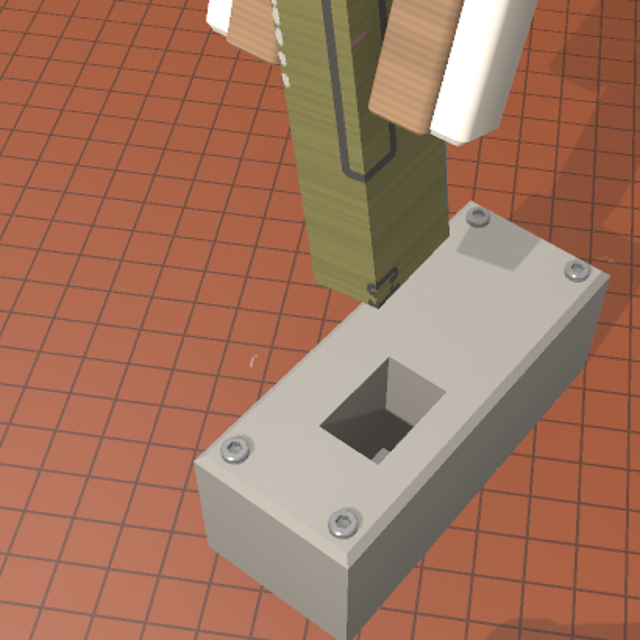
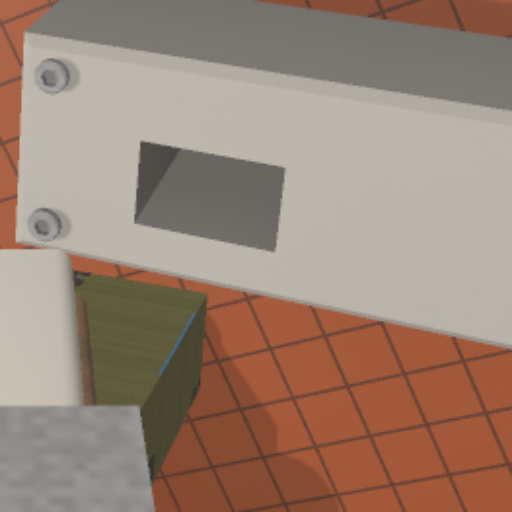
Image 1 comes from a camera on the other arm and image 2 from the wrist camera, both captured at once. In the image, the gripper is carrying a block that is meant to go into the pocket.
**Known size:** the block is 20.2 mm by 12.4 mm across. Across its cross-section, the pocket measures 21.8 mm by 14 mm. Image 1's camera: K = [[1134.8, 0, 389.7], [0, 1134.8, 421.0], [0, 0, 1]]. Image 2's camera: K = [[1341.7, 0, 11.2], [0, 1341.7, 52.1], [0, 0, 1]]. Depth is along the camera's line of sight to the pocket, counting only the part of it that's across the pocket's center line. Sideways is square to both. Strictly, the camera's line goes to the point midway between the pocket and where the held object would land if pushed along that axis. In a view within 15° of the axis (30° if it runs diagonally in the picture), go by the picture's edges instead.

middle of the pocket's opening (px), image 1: [383, 408]
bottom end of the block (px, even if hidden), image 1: [383, 261]
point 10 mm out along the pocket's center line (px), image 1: [385, 376]
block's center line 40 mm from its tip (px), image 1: [361, 34]
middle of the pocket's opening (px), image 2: [207, 196]
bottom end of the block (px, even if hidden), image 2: [123, 324]
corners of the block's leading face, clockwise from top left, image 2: [53, 269], [203, 295], [196, 381], [48, 352]
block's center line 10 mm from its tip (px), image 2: [101, 357]
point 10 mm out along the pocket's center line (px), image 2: [191, 225]
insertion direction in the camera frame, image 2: [0.35, -0.32, 0.88]
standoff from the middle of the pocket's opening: 40 mm
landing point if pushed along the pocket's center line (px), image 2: [199, 189]
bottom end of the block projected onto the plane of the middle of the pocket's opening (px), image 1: [375, 411]
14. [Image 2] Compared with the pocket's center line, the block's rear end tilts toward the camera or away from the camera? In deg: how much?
toward, 8°
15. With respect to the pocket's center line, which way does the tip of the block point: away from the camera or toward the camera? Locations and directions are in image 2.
away
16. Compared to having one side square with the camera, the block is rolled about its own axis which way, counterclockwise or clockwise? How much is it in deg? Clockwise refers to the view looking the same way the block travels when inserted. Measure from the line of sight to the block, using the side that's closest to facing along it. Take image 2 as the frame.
counterclockwise, 28°
